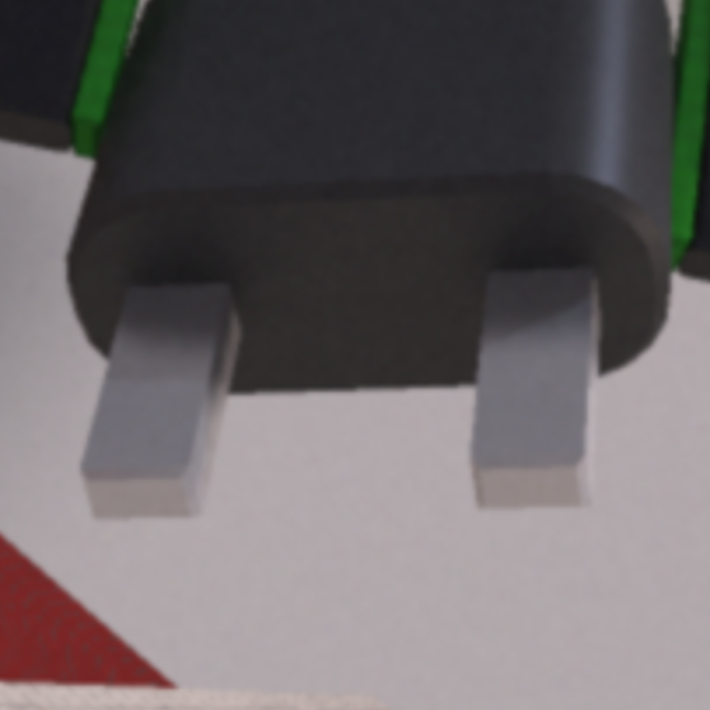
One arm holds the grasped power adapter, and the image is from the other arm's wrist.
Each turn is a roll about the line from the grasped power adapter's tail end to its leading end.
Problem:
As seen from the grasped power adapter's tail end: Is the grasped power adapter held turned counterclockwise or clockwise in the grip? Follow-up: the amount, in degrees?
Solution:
Clockwise, 17 degrees

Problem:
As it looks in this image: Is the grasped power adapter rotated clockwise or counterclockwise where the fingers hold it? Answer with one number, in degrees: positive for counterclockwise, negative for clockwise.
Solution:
17

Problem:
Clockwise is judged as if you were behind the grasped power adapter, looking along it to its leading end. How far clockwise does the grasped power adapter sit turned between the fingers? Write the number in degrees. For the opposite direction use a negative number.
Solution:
17
